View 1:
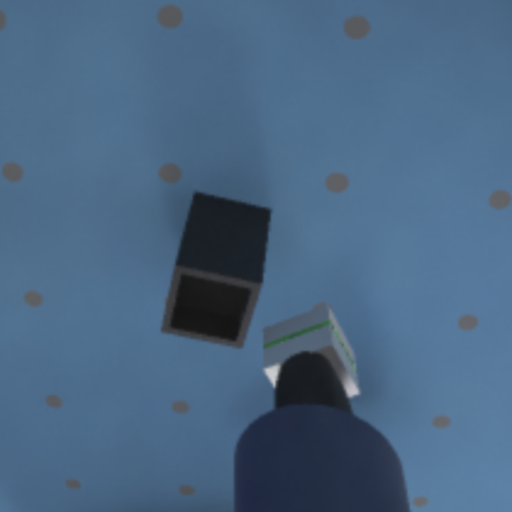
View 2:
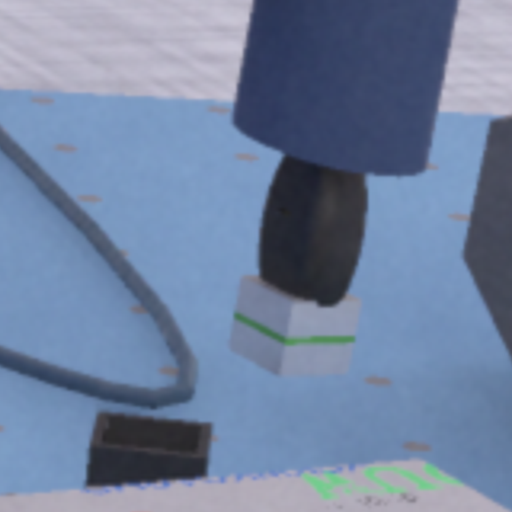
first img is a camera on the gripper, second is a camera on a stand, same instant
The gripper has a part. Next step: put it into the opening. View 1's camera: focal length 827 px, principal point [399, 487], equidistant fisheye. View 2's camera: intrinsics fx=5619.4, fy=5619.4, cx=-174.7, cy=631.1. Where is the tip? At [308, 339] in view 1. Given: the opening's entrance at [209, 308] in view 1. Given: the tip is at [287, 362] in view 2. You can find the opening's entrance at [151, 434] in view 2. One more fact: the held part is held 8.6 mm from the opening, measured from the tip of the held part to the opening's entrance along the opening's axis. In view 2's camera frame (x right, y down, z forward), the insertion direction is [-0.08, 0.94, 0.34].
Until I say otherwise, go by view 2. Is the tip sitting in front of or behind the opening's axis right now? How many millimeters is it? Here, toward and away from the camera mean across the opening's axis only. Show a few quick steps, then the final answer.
View 2: tip at [287, 362], opening at [151, 434]
View 1: tip at [308, 339], opening at [209, 308]
Let g be the gap along the axis, d the offset away from view 2's camera, and s the offset to the right in view 2
s ≈ 14.6 mm
In view 2 it looks 9.7 mm out along the axis: 0.95 g + 0.3 d = 9.7
In view 1 it looks 1.9 mm out along the axis: 0.63 g - 0.77 d + 0.03 s = 1.9
Solving: g = 8.6 mm, d = 5.1 mm
Answer: 5.1 mm behind
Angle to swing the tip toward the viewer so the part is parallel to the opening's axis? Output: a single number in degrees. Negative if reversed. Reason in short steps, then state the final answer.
Tip at [287, 362]
30 mm back along its center line: [334, 109]
If it were straight, that would be at [315, 108]
The difference has a component of 1.8 px away from the viewer
At about 2.19 px/mm, that's 1.8 / 2.19 = 0.8 mm
Its rear end leans asin(0.8 / 30) = 2° that way, so its tip points toward the viewer
Answer: -2
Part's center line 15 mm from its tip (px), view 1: [315, 413]
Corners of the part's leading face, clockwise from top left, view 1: [264, 327], [326, 304], [351, 350], [292, 371]
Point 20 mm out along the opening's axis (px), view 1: [193, 401]
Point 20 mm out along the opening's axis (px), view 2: [168, 266]
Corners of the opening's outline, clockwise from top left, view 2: [107, 414], [201, 425], [196, 453], [100, 443]
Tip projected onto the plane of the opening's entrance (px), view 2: [279, 433]
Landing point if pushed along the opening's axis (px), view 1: [310, 302]
